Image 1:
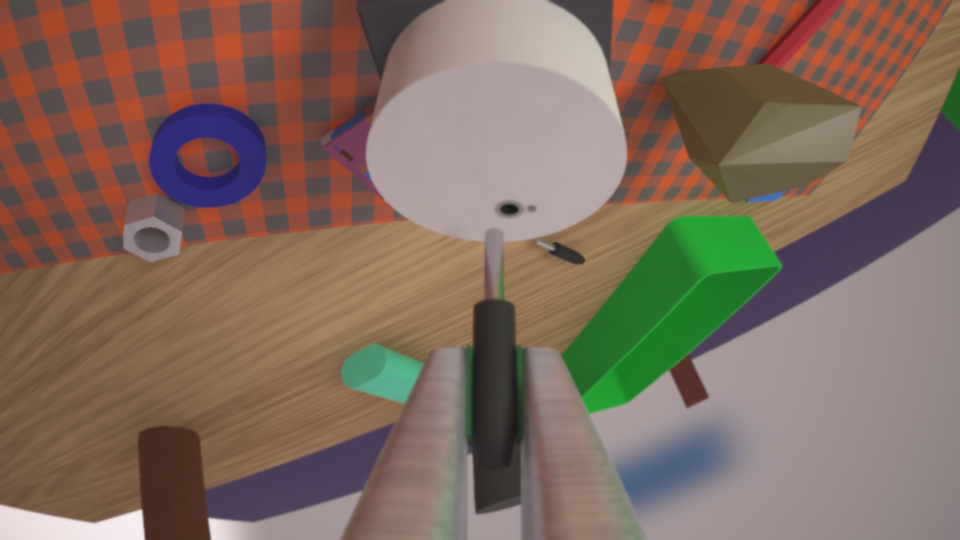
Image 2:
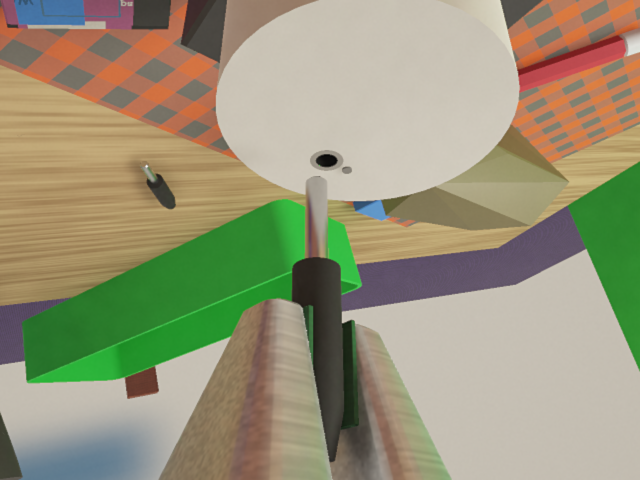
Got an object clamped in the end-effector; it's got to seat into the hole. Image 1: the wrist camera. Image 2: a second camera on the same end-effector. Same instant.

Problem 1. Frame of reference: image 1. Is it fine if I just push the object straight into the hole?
No. Move the object 3.3 mm right and 0.8 mm to the far side. Then push it straight in.
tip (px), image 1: [494, 231]
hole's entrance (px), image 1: [509, 209]
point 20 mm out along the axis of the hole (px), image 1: [510, 289]
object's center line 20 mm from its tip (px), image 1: [494, 317]
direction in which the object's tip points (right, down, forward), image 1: [0.00, -0.86, 0.51]
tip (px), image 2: [316, 180]
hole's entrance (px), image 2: [326, 160]
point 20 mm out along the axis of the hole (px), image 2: [327, 252]
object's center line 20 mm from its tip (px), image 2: [316, 279]
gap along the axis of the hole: 6.6 mm
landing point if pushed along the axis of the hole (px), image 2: [316, 151]
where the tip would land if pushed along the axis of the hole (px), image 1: [494, 207]
